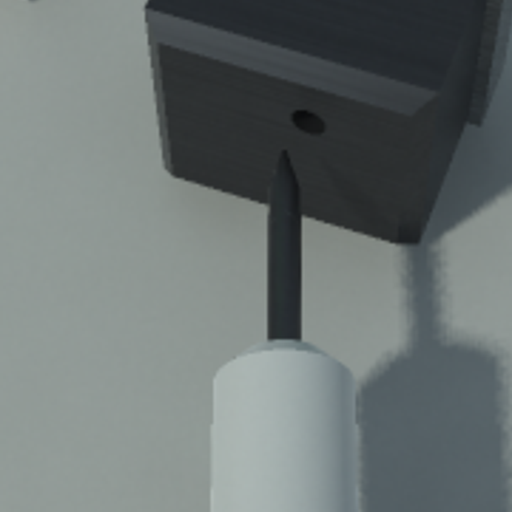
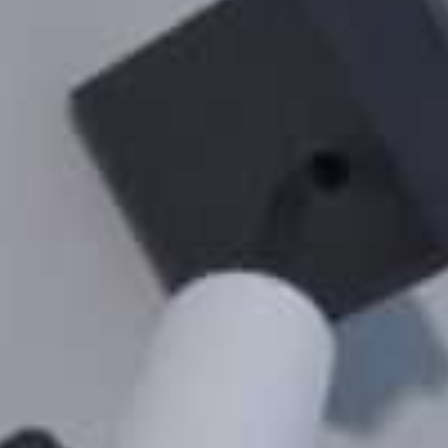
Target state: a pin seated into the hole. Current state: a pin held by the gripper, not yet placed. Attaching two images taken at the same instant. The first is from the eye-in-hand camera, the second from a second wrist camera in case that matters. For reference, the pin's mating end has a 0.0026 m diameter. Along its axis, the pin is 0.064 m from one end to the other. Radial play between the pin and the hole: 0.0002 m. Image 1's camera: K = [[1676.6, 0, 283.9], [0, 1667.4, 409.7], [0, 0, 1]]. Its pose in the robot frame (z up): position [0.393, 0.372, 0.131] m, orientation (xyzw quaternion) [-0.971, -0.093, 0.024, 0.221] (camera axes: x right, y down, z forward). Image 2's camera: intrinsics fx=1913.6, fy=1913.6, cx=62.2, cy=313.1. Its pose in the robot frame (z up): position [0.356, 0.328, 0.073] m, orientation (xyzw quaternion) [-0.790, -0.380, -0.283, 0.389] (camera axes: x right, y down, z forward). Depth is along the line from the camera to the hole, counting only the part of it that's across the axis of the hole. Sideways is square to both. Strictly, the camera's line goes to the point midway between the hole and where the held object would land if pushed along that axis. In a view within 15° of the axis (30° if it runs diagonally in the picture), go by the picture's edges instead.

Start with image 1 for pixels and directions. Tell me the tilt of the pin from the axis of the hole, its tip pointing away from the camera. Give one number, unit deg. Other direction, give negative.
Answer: +6
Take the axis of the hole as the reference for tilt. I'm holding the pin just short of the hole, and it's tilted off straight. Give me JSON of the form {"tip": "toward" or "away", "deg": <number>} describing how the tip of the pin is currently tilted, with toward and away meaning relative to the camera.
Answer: {"tip": "away", "deg": 6}
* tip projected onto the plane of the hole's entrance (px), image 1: [296, 123]
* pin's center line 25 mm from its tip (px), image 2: [236, 378]
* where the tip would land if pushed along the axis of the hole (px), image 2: [313, 163]
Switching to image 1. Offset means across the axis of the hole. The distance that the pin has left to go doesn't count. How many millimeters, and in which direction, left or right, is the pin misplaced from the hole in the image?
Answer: 1 mm, left
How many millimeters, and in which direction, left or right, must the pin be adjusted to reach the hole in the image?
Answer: 1 mm, right
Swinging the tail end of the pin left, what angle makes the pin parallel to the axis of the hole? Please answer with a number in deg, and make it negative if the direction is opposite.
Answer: +19
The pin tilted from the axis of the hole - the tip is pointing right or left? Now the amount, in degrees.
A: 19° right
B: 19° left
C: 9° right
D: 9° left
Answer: B
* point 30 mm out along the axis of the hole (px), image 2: [148, 284]
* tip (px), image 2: [298, 172]
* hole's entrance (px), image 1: [308, 122]
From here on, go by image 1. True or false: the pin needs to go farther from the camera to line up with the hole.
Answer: False
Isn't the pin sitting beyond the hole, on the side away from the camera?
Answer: Yes
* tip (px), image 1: [284, 151]
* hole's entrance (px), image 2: [327, 172]
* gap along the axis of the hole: 3 mm
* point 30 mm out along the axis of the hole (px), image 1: [174, 433]
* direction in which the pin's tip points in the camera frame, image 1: [0.00, -0.89, 0.46]
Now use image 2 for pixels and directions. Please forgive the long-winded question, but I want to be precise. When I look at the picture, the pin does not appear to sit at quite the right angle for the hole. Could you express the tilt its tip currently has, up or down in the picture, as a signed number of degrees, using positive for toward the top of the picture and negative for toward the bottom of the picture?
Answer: +20°
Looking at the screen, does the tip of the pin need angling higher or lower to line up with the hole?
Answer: Lower
